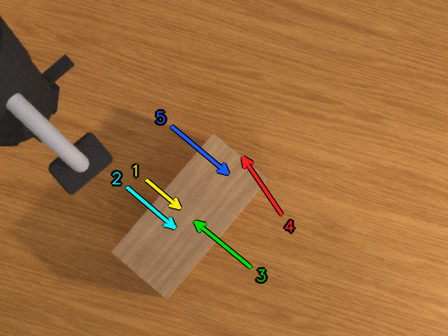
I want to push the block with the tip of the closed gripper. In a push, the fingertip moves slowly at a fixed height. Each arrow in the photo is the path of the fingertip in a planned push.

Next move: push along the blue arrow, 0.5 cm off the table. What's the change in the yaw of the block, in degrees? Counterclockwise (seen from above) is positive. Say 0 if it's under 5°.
-21
